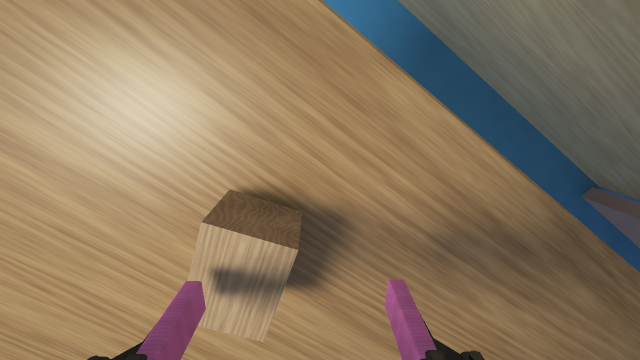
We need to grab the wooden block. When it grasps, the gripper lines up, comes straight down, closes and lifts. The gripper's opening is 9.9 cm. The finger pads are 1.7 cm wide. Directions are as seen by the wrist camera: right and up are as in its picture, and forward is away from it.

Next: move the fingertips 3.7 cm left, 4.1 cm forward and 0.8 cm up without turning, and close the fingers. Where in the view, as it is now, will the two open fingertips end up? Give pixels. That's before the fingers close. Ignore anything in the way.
(176, 258) and (318, 257)

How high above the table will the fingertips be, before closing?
2.1 cm

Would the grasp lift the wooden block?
Yes
